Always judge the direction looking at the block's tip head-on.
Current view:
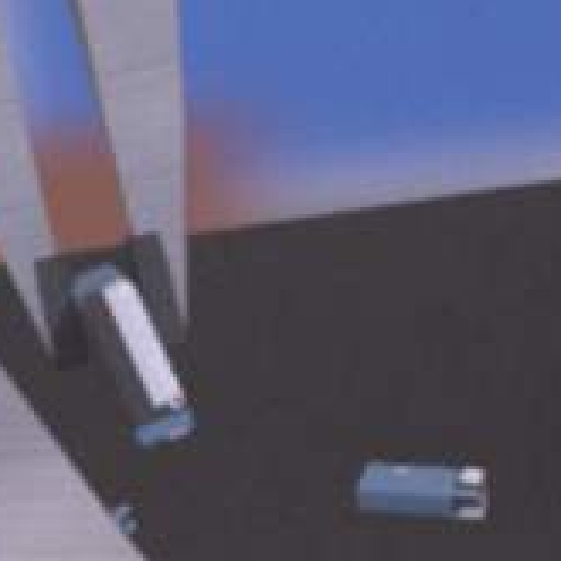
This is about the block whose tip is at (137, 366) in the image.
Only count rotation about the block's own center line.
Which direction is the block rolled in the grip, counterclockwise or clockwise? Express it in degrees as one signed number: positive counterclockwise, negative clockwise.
10
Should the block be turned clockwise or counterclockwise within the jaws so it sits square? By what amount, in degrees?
Clockwise, 10°
